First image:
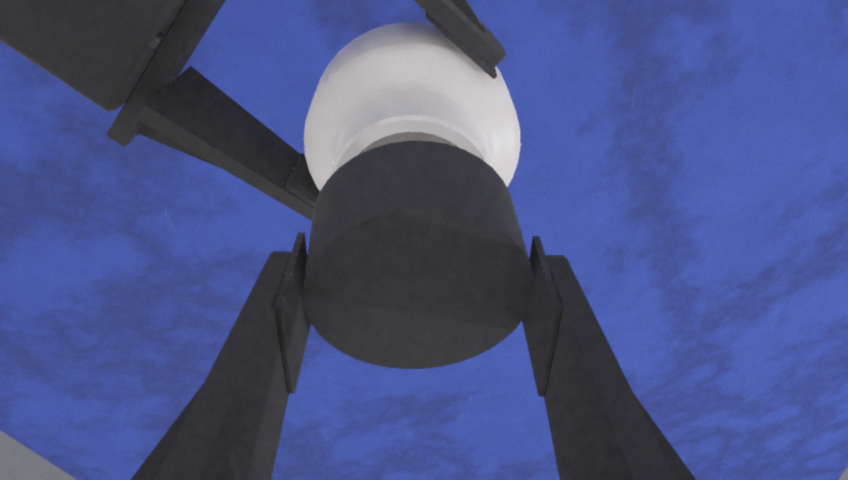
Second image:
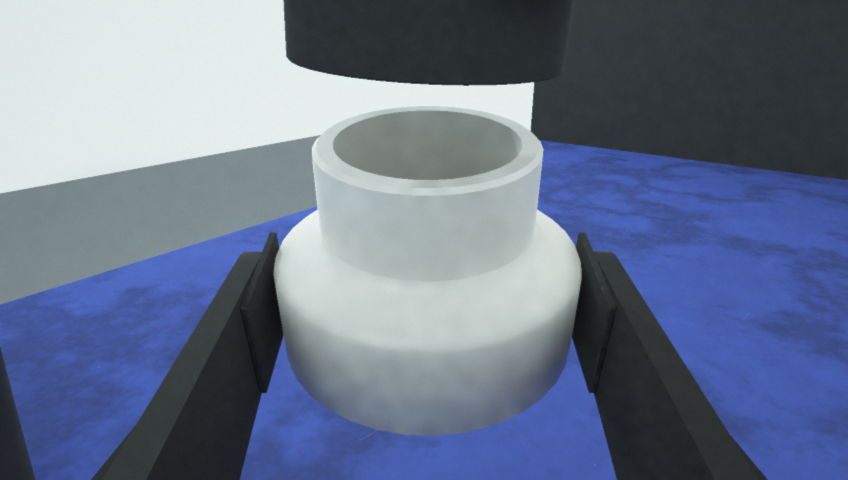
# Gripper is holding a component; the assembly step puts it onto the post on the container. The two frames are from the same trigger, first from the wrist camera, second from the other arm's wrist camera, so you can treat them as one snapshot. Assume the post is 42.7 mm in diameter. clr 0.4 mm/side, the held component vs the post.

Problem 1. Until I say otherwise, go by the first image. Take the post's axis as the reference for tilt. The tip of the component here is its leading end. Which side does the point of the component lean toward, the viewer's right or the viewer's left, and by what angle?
The viewer's left, 3°
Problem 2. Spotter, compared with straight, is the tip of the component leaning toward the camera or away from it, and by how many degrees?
Toward the camera, 6°
